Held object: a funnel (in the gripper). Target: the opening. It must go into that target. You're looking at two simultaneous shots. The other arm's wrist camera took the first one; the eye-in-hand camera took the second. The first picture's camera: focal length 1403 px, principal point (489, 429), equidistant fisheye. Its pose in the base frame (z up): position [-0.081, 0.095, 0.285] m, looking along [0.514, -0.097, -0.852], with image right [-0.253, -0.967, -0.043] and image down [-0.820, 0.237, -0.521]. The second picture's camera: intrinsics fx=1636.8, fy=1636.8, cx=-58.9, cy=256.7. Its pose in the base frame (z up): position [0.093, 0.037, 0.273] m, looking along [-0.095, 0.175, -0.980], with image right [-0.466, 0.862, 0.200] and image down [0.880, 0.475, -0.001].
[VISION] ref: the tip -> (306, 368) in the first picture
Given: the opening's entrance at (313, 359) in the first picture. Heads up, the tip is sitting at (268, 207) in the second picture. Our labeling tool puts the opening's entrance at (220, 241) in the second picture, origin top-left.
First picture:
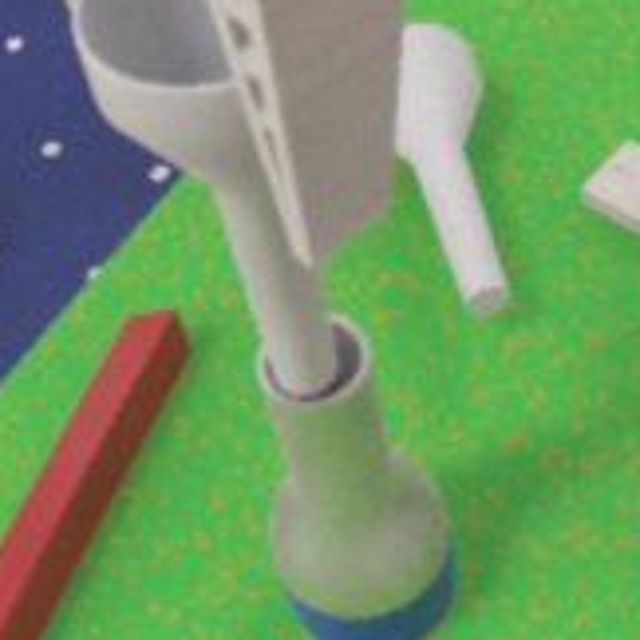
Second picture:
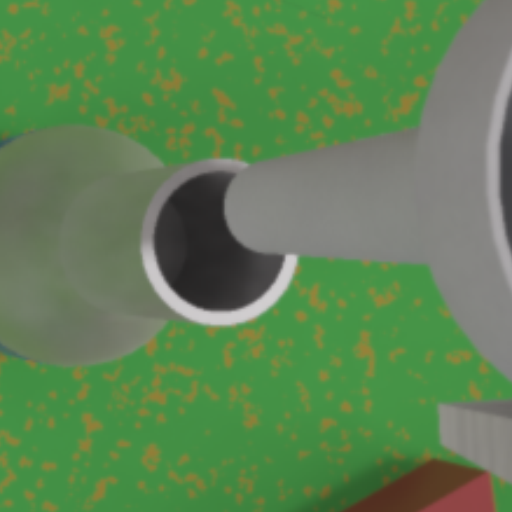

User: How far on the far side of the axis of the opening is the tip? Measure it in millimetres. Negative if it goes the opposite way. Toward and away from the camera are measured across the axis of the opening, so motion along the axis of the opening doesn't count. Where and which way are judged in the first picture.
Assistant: -5

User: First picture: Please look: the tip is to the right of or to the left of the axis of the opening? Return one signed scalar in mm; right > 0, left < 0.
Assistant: -2

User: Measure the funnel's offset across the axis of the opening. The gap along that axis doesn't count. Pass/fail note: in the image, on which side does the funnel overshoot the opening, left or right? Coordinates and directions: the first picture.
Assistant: Left

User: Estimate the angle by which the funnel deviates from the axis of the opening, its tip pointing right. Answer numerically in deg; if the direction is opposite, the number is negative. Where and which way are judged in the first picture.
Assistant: -1

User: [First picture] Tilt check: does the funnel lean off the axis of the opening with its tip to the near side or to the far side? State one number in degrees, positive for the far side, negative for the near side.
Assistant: 0
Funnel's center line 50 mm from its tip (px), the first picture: (254, 161)
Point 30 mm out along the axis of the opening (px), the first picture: (284, 248)
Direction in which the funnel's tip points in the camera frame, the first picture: [0.04, 0.53, 0.85]
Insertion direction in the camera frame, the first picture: [0.04, 0.52, 0.85]
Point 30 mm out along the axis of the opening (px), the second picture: (330, 238)
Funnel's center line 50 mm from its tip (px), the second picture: (492, 190)
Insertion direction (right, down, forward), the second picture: [-0.20, 0.00, 0.98]
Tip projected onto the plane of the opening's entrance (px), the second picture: (250, 208)
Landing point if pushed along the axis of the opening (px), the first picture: (310, 386)

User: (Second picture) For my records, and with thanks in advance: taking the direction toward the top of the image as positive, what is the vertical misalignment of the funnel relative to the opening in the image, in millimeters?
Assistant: +4 mm

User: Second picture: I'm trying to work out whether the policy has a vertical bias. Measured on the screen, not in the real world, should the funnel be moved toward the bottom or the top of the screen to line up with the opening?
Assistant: Bottom

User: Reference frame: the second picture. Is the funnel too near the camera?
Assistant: No

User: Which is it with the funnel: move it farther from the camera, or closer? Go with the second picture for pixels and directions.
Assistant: Move it closer to the camera, 4 mm.
